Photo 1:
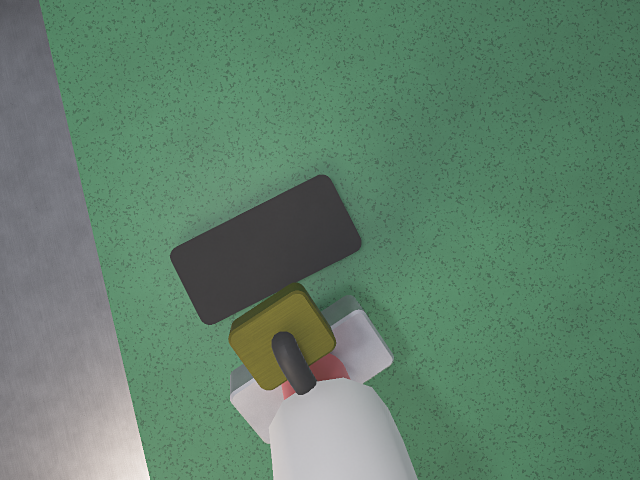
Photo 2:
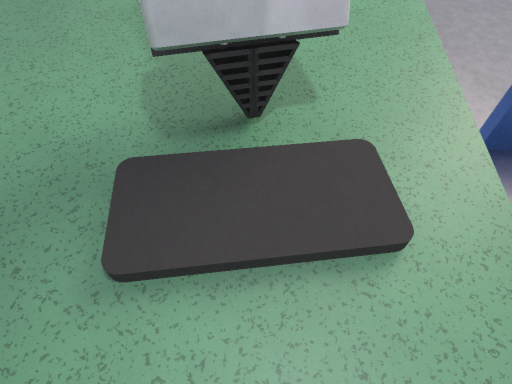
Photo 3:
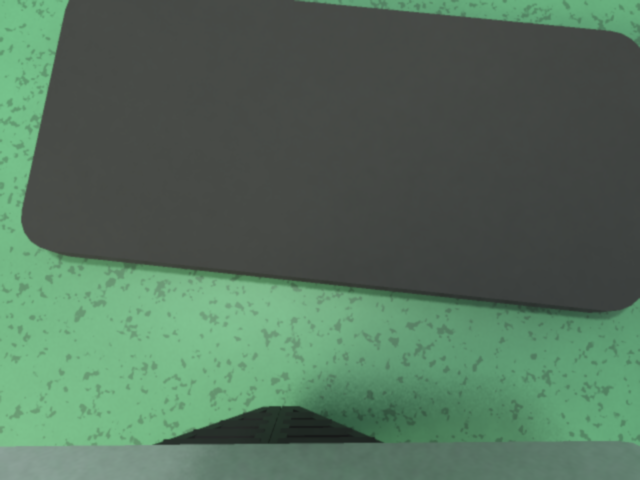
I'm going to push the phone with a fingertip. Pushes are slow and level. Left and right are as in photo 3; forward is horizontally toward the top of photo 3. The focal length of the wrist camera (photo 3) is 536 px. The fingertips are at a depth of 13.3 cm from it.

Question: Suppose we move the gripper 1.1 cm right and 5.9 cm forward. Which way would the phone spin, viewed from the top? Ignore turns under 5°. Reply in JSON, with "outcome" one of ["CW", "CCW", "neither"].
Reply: {"outcome": "neither"}

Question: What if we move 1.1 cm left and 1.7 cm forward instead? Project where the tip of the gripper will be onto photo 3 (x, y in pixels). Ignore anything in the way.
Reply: (239, 362)

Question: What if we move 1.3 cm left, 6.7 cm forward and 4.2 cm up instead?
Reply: (205, 104)

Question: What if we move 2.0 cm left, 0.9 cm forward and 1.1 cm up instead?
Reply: (191, 400)

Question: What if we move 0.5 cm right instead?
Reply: (303, 434)
